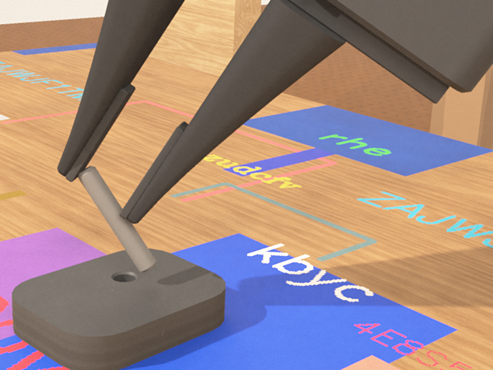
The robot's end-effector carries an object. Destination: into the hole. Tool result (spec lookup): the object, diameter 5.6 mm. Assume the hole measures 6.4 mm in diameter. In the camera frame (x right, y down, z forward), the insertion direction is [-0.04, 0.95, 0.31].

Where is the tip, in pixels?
(149, 268)

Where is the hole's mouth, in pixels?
(124, 276)

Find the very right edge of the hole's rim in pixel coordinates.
(135, 276)

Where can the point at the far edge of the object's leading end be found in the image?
(149, 266)

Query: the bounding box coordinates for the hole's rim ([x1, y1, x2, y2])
[113, 272, 135, 281]

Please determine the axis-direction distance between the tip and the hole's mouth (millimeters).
5

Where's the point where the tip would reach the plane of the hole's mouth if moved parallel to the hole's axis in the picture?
(149, 284)

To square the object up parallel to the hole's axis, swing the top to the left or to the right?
right

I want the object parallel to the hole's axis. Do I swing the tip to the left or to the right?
left

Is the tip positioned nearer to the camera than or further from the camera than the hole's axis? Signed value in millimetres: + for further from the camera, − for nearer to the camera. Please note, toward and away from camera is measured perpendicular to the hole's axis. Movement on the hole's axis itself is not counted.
-5

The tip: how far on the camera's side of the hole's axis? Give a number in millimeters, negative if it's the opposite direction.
5

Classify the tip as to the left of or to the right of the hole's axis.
right

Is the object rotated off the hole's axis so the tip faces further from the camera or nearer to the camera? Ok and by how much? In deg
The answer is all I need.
8° nearer

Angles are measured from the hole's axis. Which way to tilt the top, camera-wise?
Toward the camera.

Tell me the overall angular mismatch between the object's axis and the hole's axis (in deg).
33
